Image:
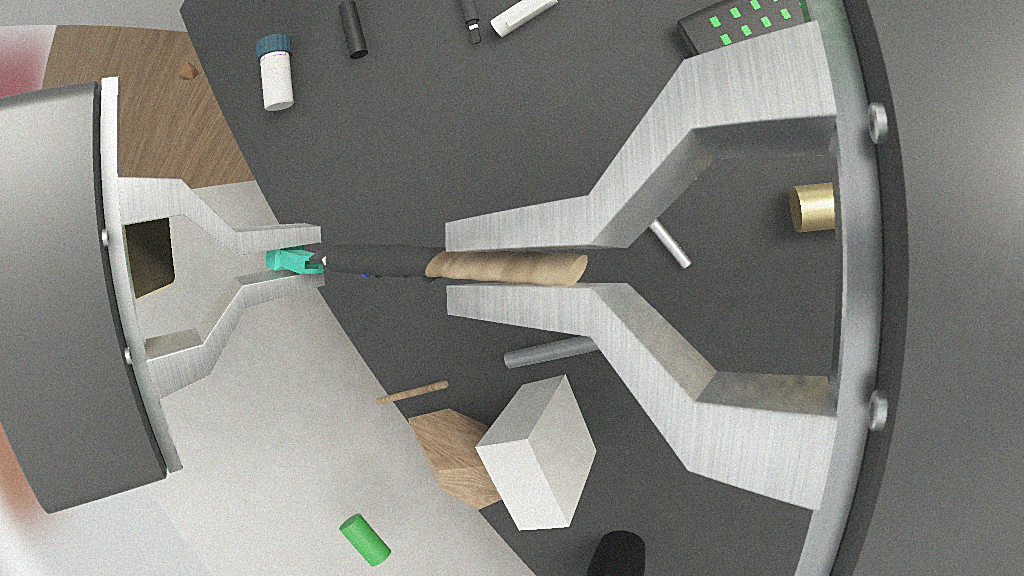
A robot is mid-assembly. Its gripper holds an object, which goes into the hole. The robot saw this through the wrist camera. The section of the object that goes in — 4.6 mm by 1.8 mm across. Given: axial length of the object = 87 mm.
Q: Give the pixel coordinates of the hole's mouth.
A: x=312, y=264
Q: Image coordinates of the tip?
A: x=313, y=257
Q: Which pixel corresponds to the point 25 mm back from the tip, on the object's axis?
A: x=359, y=258
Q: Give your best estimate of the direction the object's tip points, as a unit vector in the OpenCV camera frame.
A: [-0.82, -0.08, 0.57]
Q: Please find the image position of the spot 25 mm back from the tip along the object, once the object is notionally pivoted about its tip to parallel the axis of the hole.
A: x=359, y=270
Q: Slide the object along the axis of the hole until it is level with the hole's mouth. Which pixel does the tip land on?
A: x=309, y=255
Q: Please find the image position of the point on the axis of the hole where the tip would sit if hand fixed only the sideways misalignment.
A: x=316, y=266
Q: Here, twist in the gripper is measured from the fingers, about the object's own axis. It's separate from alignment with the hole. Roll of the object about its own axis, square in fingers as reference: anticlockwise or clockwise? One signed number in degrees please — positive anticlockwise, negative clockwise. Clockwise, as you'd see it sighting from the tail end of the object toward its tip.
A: 30.2
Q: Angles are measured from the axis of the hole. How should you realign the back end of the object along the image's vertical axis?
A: Tilt it down
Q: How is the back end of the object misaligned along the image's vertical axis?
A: Tilted up
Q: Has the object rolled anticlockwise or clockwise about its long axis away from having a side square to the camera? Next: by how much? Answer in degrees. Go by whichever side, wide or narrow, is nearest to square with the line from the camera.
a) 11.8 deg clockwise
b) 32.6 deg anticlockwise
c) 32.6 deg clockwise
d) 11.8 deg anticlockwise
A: b
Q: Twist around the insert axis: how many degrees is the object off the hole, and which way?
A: 30.2°, counterclockwise
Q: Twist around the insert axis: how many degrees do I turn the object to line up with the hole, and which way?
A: 30.2°, clockwise
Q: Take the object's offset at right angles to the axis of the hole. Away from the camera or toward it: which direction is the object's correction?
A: Away from the camera.
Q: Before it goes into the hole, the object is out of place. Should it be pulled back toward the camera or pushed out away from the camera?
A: Pushed out
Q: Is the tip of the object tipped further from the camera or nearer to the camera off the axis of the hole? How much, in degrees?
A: 2.1 deg further
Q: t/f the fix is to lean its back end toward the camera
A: false
